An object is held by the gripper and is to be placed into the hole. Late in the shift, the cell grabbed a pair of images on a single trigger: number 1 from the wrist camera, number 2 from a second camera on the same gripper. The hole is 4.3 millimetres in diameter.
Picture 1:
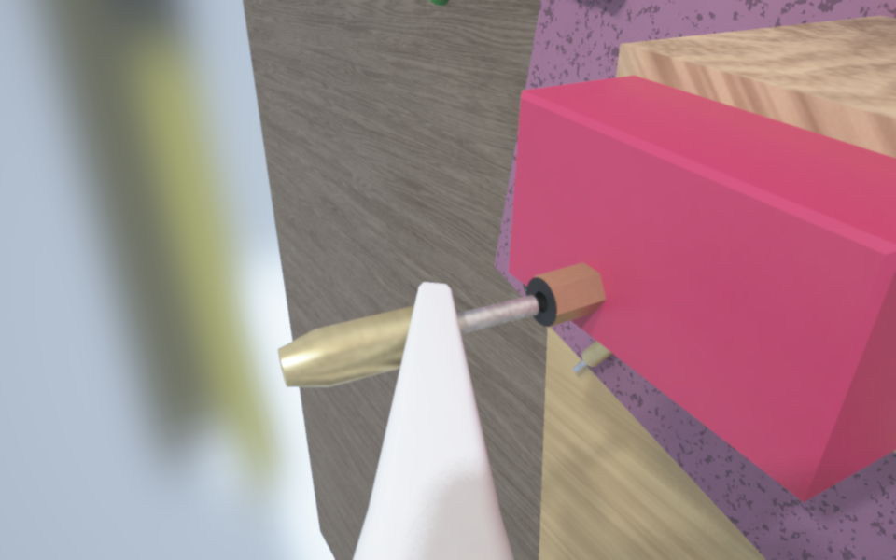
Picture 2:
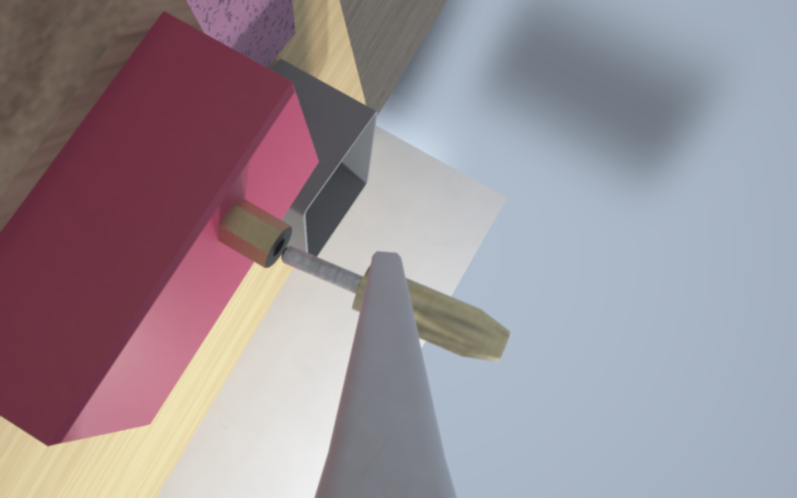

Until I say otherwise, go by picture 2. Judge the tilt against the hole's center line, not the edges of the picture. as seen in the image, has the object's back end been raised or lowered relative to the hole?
it's been raised.
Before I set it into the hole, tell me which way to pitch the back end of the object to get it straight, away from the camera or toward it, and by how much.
Away from the camera by 1.6°
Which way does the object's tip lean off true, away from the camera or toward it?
Away
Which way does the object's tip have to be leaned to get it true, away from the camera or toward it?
Toward
